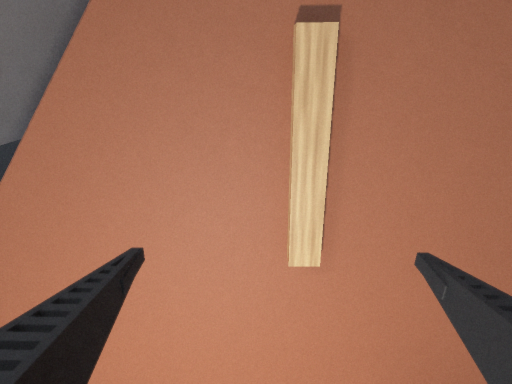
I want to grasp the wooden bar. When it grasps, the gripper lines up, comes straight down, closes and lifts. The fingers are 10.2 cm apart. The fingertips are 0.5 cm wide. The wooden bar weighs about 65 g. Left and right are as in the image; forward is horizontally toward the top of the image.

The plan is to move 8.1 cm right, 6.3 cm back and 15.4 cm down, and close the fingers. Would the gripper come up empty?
Yes

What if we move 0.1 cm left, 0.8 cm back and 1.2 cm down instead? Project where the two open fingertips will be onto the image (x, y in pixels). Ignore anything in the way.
(154, 255) and (396, 259)

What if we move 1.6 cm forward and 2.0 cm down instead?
(156, 193) and (401, 197)
